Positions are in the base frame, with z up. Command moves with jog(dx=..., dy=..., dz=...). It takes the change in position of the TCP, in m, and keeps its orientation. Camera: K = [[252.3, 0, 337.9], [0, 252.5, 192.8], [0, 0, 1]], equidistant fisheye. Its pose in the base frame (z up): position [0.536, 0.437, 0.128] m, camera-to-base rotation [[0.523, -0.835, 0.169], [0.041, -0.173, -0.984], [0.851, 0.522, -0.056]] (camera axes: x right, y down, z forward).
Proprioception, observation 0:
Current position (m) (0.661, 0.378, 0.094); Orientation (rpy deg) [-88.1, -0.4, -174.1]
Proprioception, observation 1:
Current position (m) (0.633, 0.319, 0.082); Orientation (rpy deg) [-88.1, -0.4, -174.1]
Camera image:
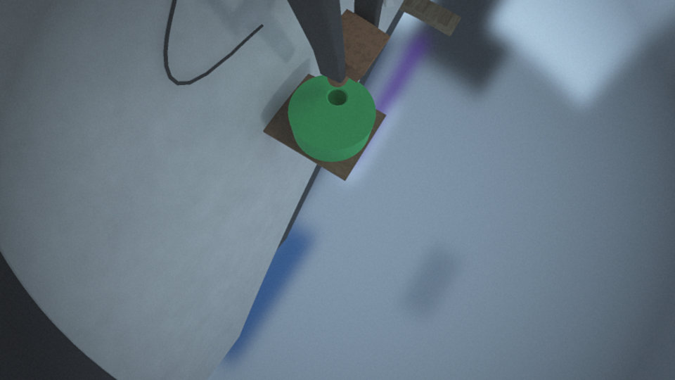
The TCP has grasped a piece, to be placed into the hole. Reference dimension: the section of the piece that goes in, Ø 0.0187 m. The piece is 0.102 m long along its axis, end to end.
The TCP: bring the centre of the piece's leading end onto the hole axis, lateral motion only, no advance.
jog(dx=0.000, dy=0.000, dz=0.001)

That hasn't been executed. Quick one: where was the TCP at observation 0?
(0.661, 0.378, 0.094)
